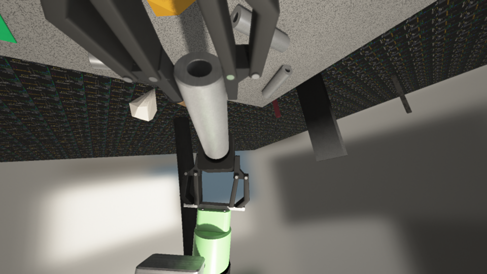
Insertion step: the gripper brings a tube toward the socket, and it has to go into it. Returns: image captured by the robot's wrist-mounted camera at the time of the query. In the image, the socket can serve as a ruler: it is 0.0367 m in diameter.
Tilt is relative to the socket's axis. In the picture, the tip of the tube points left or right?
left
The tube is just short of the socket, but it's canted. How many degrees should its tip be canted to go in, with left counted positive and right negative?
-5°
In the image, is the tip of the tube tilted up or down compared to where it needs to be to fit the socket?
down
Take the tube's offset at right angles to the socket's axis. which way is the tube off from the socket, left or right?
right
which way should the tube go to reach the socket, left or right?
left
